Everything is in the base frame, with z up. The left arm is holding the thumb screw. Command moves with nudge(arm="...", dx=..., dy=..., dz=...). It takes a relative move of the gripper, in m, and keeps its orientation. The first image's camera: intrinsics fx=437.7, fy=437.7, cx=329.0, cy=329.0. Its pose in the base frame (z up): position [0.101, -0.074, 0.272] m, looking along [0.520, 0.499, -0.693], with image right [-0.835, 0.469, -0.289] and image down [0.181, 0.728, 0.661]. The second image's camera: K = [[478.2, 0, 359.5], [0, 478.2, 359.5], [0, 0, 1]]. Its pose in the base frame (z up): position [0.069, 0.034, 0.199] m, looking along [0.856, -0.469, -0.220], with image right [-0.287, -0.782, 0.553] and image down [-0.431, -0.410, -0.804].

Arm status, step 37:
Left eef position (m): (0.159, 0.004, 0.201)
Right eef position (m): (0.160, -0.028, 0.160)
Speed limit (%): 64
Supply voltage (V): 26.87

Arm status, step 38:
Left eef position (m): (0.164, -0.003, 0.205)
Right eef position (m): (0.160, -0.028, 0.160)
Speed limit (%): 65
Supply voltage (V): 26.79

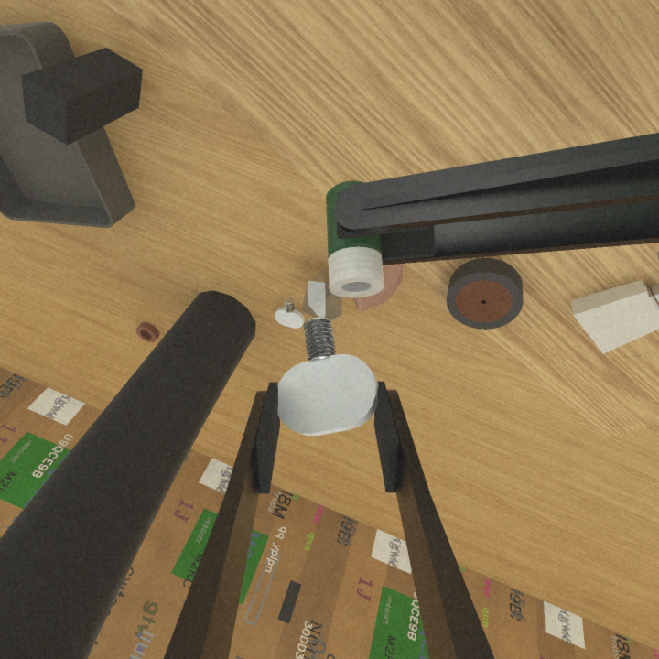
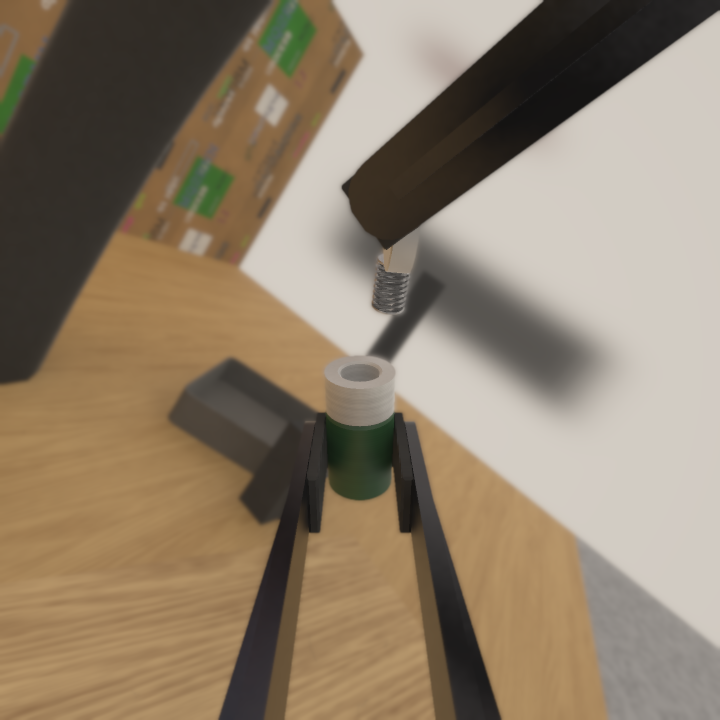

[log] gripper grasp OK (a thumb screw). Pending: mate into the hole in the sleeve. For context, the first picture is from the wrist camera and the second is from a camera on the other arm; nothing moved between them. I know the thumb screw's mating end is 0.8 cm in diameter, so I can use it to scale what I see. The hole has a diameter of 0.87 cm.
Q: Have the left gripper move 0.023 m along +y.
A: nudge(arm="left", dx=0.000, dy=0.023, dz=0.000)
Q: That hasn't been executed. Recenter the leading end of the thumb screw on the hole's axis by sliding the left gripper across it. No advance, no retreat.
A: nudge(arm="left", dx=-0.008, dy=0.007, dz=-0.005)
